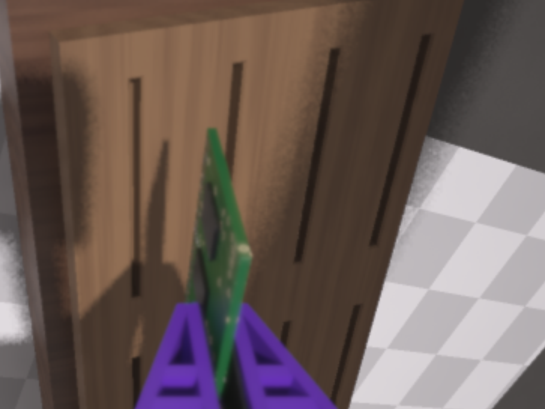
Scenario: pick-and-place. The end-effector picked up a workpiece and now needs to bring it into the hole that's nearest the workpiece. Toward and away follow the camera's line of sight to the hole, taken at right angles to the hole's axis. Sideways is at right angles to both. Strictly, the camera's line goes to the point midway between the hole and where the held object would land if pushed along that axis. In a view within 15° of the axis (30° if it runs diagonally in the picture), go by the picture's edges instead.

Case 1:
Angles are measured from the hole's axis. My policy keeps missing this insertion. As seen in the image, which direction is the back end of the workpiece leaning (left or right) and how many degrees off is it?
Left, 18 degrees
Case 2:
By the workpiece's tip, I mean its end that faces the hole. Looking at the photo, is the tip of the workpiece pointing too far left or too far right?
It's pointing too far right.
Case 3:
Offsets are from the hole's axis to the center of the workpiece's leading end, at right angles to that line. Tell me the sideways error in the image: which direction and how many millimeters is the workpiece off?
Right, 3 mm
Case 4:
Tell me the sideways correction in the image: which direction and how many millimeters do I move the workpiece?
Left, 3 mm
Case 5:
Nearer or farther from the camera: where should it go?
farther
